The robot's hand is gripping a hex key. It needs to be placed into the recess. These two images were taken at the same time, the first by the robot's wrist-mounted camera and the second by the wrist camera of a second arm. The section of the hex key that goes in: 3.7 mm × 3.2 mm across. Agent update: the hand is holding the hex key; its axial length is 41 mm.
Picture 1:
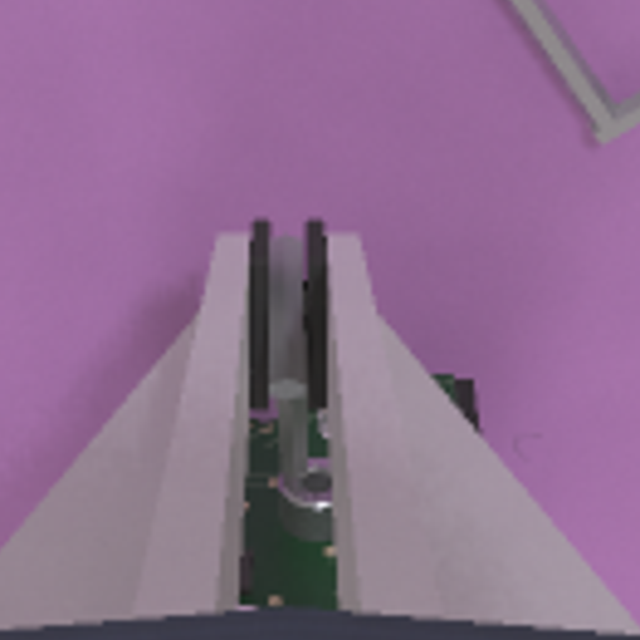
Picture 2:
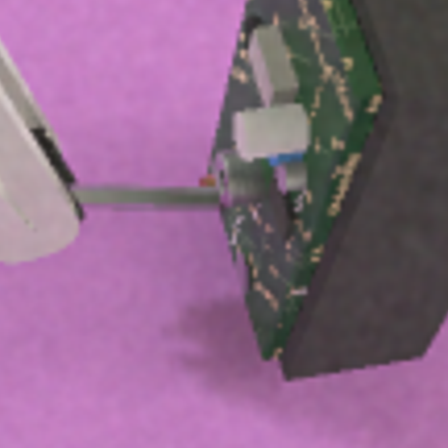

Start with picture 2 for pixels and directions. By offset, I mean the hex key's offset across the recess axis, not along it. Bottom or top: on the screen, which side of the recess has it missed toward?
bottom
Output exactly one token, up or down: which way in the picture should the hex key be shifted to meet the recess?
up
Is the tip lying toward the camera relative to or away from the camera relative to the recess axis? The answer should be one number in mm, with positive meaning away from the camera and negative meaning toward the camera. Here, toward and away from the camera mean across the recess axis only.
-0.2
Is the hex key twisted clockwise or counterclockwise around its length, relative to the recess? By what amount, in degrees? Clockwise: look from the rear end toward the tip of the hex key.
Hard to tell from this view: probably between 12.0 degrees clockwise and 34.0 degrees counterclockwise. I'd look again from closer, or from another side.
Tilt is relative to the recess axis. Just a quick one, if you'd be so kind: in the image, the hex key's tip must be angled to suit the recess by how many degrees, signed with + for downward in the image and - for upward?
-8.9°
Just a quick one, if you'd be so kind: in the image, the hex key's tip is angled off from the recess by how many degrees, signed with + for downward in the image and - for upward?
+8.9°
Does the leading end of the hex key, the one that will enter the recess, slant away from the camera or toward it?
away
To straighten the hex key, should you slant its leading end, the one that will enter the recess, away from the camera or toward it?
toward
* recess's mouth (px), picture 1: (317, 479)
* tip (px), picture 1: (294, 464)
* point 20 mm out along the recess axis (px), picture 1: (318, 336)
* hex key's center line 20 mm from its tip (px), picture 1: (290, 371)
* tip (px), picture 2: (215, 199)
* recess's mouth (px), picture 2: (221, 180)
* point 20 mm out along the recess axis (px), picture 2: (89, 201)
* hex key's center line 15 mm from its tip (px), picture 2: (126, 198)
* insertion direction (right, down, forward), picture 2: [0.98, -0.16, 0.10]
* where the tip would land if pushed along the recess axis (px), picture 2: (224, 198)
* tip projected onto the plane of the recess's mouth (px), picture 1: (294, 473)
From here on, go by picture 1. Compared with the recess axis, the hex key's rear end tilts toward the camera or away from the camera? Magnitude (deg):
20.7 degrees toward
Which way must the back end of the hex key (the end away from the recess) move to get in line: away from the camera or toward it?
Away from the camera
